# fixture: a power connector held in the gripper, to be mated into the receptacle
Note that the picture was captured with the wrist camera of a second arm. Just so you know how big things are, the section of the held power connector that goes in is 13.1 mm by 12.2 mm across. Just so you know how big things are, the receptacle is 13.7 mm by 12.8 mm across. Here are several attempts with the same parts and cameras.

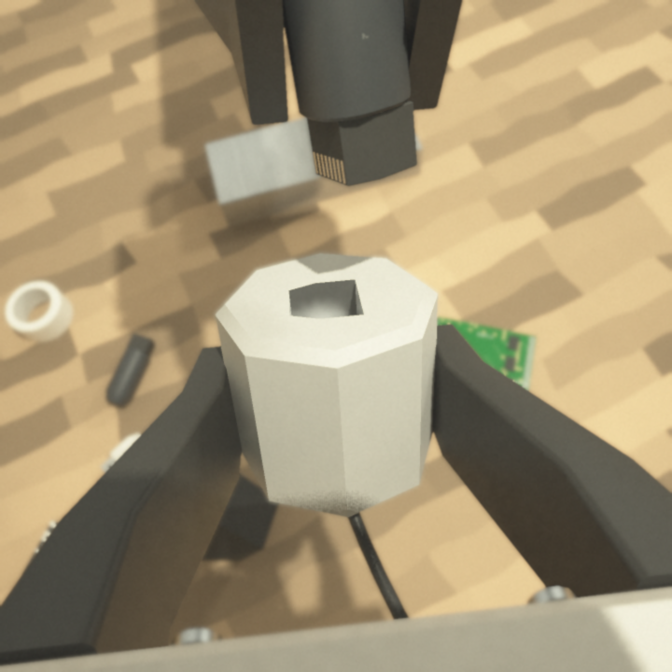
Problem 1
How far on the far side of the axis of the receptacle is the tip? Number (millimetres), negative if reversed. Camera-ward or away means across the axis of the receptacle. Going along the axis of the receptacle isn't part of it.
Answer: 0
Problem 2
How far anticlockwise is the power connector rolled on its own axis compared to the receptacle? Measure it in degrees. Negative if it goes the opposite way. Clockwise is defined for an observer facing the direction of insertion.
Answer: 29
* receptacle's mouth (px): [324, 299]
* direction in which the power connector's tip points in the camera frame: [0.14, 0.83, 0.54]

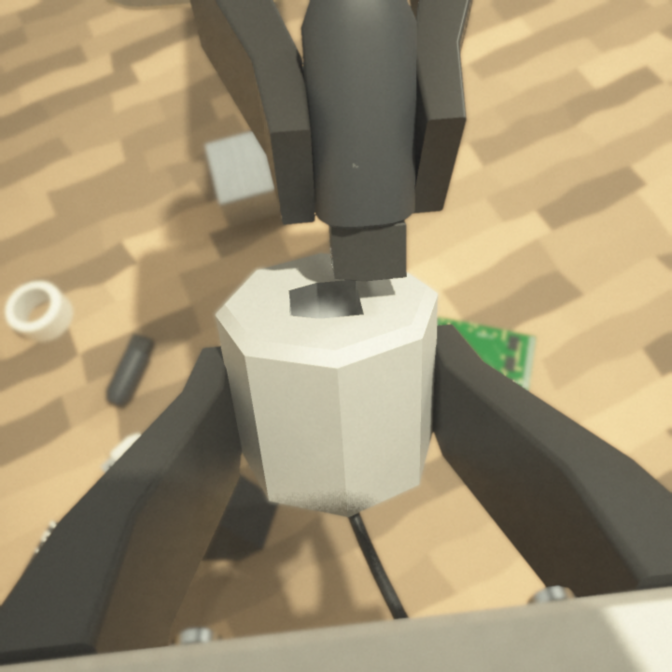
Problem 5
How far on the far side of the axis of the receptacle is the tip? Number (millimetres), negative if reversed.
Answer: 2
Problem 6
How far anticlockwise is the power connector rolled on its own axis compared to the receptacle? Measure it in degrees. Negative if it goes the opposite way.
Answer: 0
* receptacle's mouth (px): [324, 299]
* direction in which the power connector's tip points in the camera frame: [0.06, 0.85, 0.53]

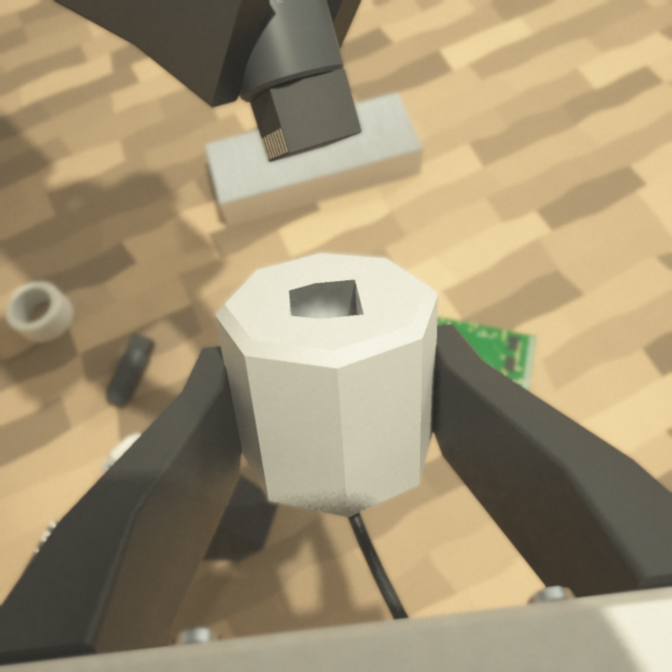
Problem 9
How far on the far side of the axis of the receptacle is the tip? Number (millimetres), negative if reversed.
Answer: 3
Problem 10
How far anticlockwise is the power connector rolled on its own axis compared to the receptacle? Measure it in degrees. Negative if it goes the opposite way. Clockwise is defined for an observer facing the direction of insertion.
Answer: 26
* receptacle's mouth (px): [324, 299]
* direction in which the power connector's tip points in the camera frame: [0.29, 0.92, 0.26]

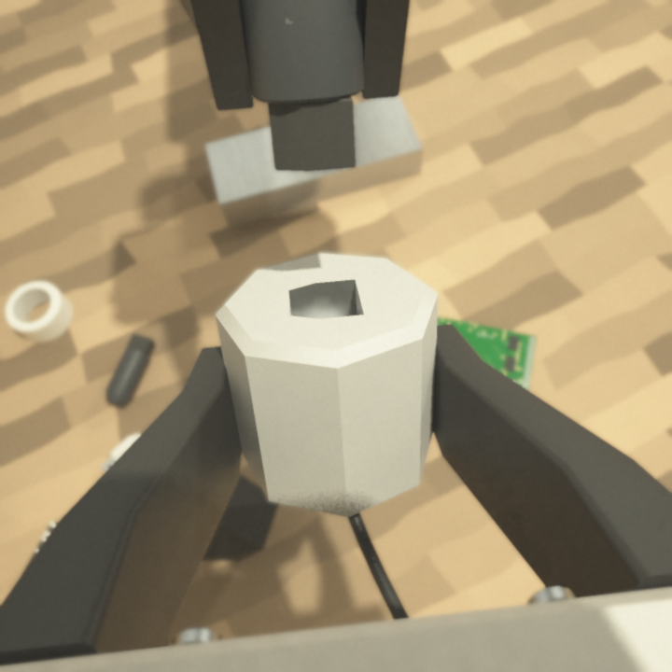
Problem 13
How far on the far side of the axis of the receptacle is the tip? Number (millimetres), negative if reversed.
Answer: 0
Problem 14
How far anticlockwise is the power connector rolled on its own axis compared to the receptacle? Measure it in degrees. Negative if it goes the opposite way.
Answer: 0
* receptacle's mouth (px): [324, 299]
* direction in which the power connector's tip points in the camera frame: [0.06, 0.85, 0.53]
